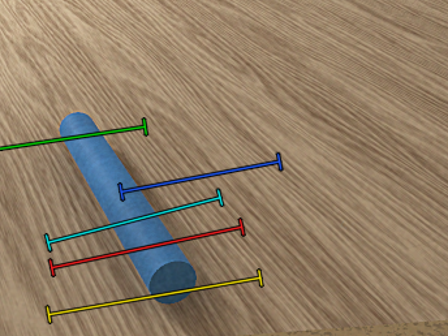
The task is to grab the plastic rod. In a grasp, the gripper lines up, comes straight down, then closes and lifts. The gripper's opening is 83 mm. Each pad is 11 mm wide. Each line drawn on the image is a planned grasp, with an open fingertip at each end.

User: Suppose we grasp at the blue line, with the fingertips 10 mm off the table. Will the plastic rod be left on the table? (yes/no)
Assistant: yes
